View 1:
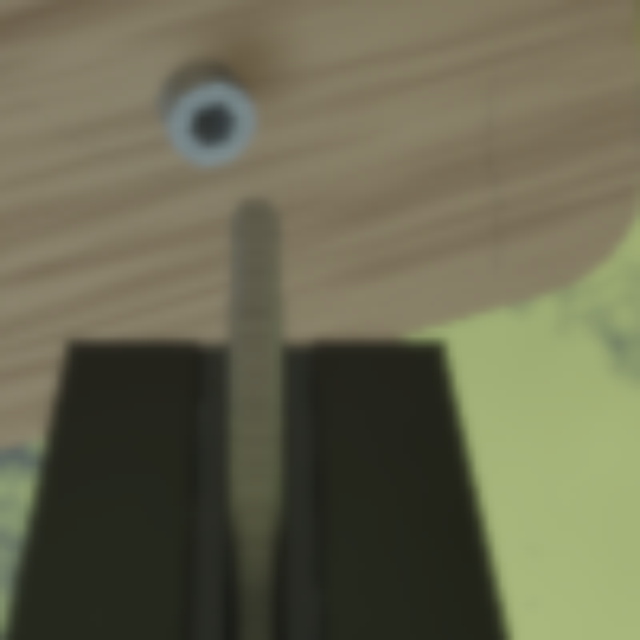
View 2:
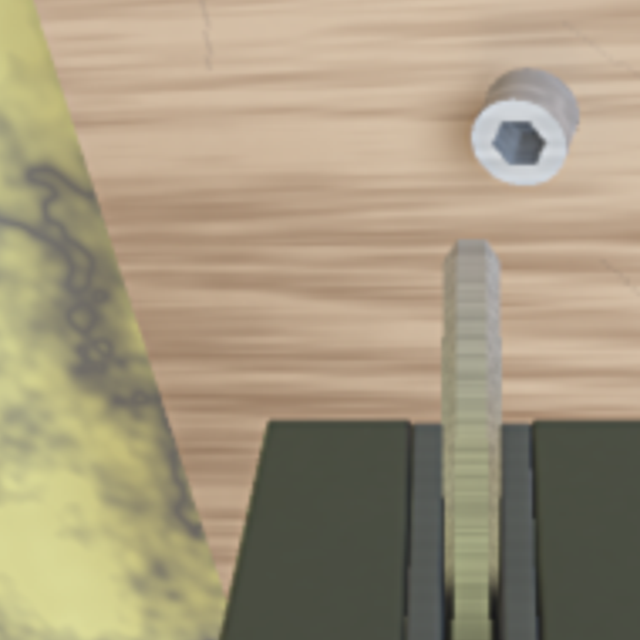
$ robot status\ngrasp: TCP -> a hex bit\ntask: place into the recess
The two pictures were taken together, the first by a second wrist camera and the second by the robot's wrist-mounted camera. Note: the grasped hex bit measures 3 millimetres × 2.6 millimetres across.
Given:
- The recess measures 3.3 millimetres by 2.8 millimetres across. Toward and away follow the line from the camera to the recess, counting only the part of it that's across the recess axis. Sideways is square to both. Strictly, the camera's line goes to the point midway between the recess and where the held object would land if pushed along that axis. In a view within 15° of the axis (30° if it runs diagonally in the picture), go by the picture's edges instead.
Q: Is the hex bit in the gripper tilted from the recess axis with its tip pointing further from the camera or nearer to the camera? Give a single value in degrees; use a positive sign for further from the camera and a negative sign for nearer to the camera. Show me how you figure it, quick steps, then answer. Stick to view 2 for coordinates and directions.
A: Tip at (471, 258)
20 mm back along its center line: (471, 483)
If it were straight, that would be at (374, 492)
The difference has a component of 37.9 px nearer to the camera
At about 15.86 px/mm, that's 37.9 / 15.86 = 2.4 mm
Its tail end leans asin(2.4 / 20) = 7° that way, so its tip points further from the camera
=> 7
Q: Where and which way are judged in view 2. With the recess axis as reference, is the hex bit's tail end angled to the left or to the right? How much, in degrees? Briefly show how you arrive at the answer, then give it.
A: Tip at (471, 258)
20 mm back along its center line: (471, 483)
If it were straight, that would be at (374, 492)
The difference has a component of 85.4 px to the right
At about 21.32 px/mm, that's 85.4 / 21.32 = 4.0 mm
Its tail end leans asin(4.0 / 20) = 12° that way, so its tip points to the left
=> right, 12 deg
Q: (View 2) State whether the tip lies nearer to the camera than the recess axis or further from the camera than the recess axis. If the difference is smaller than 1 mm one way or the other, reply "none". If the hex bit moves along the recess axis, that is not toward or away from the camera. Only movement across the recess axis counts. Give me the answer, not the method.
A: none
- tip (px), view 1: (255, 215)
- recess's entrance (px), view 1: (212, 125)
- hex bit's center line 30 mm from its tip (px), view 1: (255, 554)
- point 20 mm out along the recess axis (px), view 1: (289, 285)
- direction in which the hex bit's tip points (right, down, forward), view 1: [0.00, -0.64, 0.77]
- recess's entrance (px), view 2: (519, 143)
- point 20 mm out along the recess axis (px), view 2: (435, 344)
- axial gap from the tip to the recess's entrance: 12.0 mm
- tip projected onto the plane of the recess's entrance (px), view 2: (519, 143)
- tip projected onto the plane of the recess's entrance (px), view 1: (212, 124)
